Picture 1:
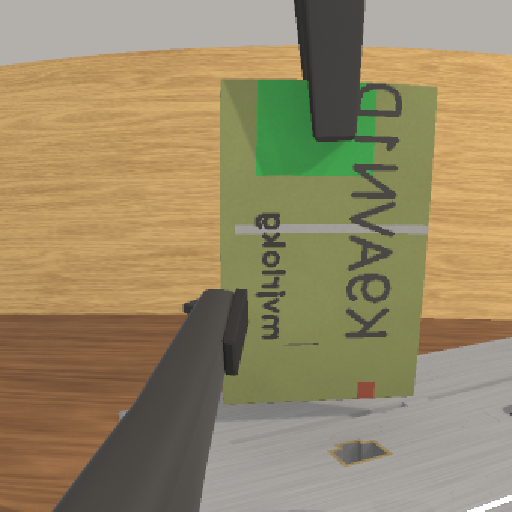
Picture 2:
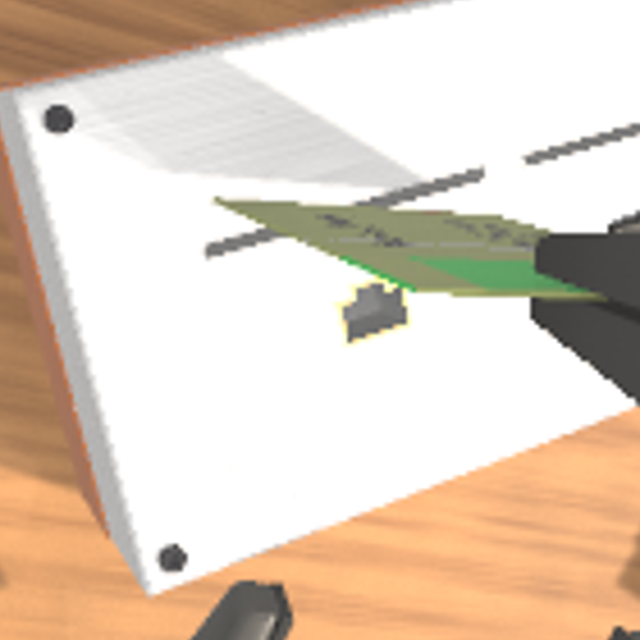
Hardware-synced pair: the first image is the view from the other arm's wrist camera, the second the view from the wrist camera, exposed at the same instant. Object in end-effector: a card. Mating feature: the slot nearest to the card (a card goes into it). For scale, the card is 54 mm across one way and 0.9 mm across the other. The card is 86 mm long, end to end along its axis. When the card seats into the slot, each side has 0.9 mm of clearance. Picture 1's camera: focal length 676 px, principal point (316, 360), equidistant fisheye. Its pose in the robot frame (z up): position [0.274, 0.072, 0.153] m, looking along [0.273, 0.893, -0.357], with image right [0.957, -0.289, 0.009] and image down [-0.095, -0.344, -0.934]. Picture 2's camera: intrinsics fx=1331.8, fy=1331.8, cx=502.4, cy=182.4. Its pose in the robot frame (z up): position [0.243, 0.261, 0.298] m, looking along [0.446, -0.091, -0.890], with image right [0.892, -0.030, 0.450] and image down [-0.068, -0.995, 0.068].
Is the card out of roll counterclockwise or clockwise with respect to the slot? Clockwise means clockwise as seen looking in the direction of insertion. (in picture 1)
clockwise

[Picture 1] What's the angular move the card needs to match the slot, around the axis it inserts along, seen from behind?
18 degrees counterclockwise

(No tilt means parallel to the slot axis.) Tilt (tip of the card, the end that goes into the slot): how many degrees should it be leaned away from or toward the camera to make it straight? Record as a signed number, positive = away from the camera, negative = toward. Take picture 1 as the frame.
-2°

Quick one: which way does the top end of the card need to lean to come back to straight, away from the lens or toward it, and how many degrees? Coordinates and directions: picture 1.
Away from the lens, 2°

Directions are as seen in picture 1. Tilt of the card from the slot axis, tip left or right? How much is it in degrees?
left, 1°

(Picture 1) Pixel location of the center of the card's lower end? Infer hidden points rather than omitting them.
(320, 400)

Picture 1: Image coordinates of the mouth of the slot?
(323, 422)

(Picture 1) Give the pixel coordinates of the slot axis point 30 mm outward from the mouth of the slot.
(325, 320)

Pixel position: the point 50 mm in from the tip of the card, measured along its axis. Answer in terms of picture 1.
(326, 222)

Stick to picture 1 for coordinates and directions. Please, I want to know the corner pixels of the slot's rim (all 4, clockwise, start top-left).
(229, 440), (402, 402), (407, 405), (232, 445)

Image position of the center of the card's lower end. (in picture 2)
(360, 208)

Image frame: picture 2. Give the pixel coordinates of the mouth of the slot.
(351, 210)

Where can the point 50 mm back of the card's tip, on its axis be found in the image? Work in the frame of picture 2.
(486, 251)

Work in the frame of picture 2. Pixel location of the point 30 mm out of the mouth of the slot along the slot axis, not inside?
(416, 226)

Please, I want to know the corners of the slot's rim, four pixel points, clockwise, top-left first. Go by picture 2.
(202, 244), (484, 165), (487, 179), (205, 260)

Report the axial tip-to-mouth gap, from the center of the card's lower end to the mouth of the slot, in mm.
6.6 mm

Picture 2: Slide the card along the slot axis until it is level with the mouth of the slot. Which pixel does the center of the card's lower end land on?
(347, 205)

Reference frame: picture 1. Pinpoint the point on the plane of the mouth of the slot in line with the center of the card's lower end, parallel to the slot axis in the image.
(320, 421)

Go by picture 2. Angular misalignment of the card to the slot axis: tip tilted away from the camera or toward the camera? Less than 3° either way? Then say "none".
none
